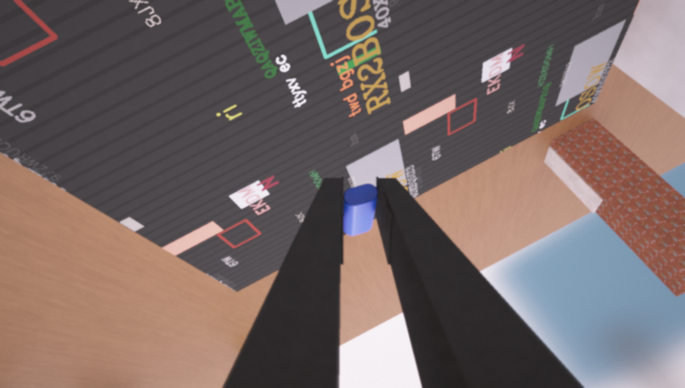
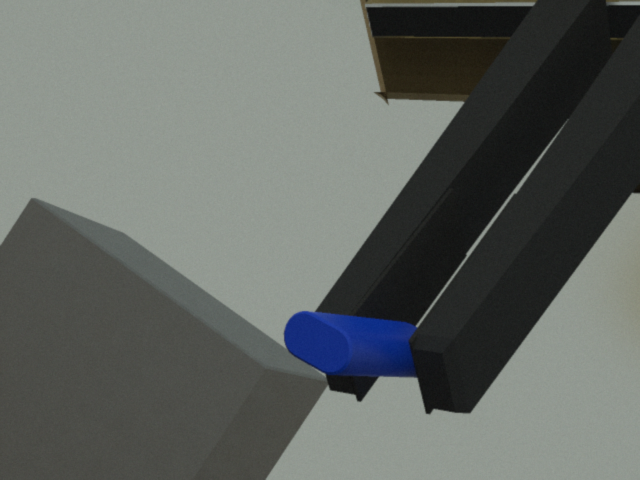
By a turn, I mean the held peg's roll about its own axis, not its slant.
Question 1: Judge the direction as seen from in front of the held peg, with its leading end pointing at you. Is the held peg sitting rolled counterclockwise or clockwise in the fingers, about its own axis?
clockwise

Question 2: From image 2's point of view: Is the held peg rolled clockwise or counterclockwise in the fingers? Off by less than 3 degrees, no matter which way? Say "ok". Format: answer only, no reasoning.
clockwise

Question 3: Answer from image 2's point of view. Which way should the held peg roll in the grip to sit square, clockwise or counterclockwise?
counterclockwise

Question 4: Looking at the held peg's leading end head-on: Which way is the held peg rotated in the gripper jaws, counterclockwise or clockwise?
clockwise
